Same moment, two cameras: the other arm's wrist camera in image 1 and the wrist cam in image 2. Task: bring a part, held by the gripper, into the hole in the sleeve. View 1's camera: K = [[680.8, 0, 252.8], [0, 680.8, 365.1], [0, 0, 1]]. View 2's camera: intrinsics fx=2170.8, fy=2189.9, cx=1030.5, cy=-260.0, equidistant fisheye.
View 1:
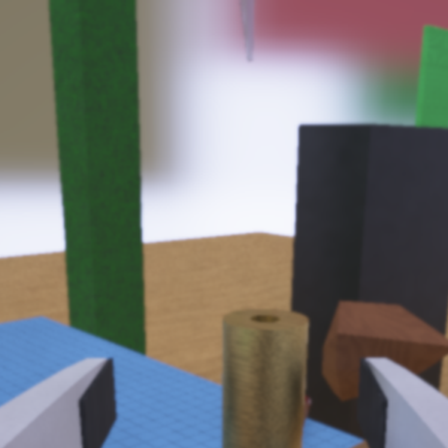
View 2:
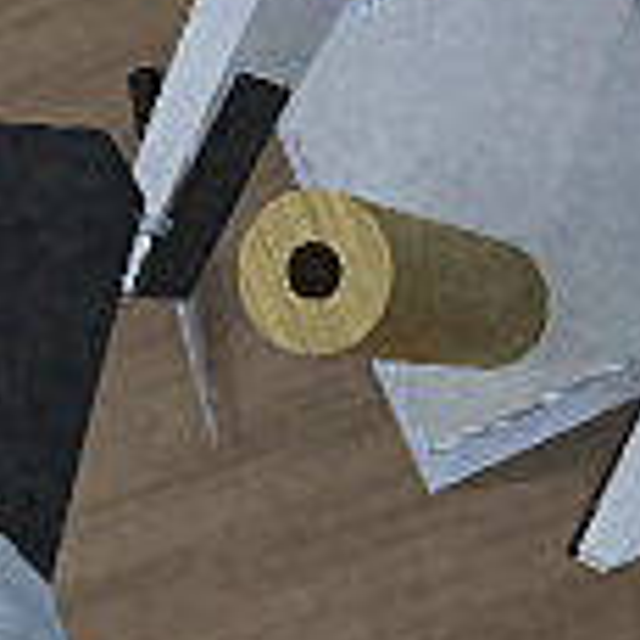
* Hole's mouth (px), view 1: [265, 318]
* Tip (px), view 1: [250, 61]
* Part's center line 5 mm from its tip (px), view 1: [248, 29]
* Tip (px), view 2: [166, 224]
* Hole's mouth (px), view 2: [313, 271]
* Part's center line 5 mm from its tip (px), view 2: [142, 224]
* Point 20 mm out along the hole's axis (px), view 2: [238, 256]
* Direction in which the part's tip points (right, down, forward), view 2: [0.00, 0.20, 0.98]
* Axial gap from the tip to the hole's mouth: 46.8 mm
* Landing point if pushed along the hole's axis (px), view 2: [357, 266]
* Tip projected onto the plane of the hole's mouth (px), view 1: [245, 321]
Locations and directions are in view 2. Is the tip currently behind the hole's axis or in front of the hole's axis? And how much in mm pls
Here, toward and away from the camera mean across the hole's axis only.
4.6 mm in front
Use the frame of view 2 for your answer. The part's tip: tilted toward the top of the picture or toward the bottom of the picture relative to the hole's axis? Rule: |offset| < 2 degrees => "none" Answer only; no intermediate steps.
Up
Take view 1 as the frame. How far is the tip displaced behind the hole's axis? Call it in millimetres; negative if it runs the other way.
-2.8
